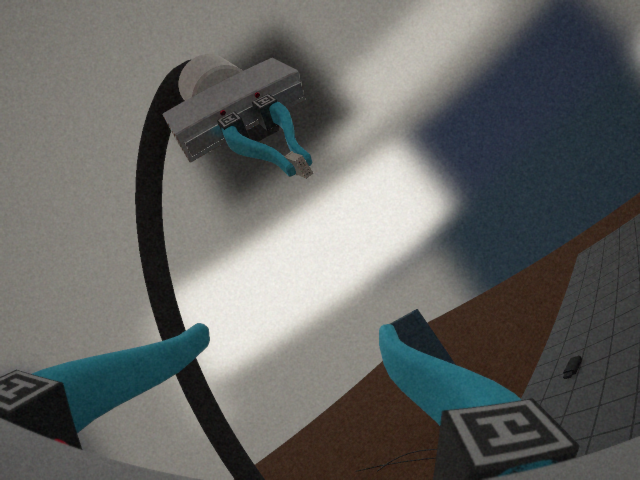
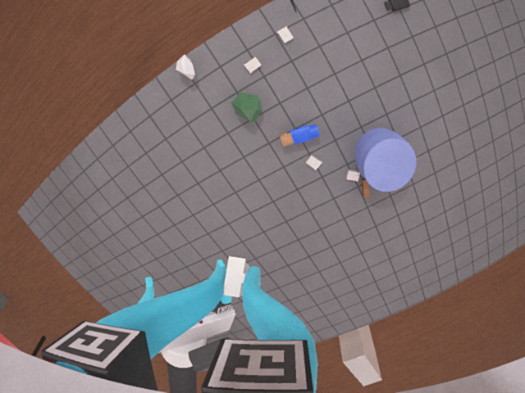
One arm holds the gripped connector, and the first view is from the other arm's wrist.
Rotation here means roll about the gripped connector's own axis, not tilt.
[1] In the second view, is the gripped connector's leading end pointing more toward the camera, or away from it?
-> Away

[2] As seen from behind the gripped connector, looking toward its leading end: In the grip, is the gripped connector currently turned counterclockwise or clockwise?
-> Clockwise
